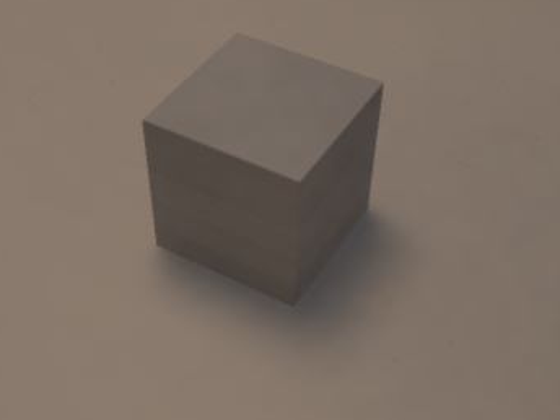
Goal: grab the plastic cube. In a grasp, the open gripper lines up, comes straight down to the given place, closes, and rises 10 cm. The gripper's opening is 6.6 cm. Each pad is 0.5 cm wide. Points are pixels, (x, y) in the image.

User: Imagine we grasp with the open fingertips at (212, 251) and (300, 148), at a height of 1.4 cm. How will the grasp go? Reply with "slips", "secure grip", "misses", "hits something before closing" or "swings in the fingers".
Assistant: secure grip
